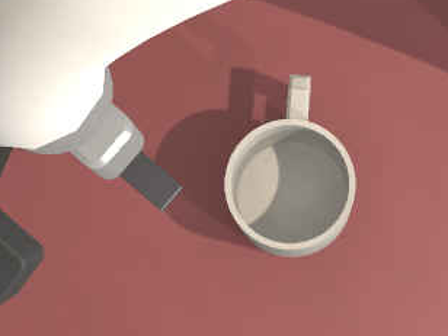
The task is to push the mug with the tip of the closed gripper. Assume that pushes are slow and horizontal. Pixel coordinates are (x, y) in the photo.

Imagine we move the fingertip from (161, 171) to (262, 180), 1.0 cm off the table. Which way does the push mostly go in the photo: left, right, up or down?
right

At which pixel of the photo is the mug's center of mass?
(292, 181)

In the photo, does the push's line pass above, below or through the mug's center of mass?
Through it

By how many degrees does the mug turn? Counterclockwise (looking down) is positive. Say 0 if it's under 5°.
0
